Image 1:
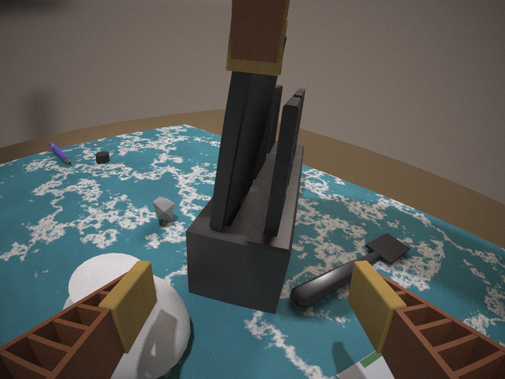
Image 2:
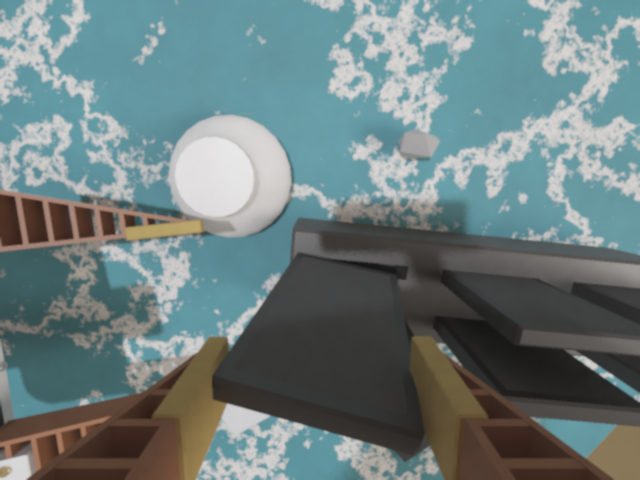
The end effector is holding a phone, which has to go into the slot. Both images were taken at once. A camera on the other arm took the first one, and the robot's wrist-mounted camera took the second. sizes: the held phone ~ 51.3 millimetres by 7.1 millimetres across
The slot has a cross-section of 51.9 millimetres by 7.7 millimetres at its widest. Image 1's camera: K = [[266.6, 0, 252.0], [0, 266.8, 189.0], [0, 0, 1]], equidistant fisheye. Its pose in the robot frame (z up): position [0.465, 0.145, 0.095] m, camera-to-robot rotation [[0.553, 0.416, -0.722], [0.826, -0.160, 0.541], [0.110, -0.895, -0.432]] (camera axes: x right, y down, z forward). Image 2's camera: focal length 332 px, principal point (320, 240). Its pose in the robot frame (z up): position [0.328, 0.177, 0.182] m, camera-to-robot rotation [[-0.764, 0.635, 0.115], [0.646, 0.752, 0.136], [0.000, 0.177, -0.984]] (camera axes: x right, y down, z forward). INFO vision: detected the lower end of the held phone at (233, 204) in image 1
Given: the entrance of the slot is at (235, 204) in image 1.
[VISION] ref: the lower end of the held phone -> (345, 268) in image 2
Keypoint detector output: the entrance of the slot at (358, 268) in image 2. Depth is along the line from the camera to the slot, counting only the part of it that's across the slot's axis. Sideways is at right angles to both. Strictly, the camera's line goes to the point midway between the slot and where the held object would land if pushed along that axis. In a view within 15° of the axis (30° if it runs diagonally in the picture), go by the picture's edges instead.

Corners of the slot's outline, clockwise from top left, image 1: (240, 186), (250, 188), (230, 227), (216, 224)
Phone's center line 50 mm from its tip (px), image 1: (248, 127)
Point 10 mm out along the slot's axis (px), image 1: (237, 190)
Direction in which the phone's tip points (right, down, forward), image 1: [-0.19, 0.80, 0.57]
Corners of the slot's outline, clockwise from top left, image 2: (310, 256), (408, 266), (406, 280), (308, 270)
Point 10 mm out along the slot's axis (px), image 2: (360, 273)
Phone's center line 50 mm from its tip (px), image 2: (334, 316)
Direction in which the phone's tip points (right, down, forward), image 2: [0.15, -0.27, 0.95]
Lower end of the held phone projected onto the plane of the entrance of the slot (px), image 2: (344, 267)
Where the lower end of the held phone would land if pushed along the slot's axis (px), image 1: (232, 209)

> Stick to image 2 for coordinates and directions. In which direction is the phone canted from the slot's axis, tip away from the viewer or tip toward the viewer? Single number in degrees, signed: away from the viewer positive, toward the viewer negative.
-2

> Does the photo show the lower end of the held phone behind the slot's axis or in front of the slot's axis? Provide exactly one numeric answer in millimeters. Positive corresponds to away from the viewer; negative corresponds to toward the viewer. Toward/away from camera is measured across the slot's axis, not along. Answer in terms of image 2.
-3.3

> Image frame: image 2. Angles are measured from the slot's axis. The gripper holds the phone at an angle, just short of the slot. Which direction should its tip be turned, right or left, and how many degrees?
Left, 10 degrees

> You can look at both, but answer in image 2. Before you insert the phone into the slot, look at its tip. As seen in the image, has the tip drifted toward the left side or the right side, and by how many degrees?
The right side, 10 degrees

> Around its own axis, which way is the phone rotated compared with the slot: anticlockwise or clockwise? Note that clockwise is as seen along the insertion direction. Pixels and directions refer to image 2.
Clockwise

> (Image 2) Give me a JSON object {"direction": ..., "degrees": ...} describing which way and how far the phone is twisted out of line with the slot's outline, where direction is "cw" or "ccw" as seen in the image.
{"direction": "cw", "degrees": 6}

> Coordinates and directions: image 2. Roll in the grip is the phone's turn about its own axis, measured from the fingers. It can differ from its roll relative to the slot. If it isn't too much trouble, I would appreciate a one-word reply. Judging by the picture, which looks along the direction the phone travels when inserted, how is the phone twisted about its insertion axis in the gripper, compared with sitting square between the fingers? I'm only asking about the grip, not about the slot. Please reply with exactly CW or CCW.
CW

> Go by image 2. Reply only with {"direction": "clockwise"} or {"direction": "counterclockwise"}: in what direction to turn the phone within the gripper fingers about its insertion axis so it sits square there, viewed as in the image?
{"direction": "counterclockwise"}

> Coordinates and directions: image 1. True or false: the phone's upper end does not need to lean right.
true
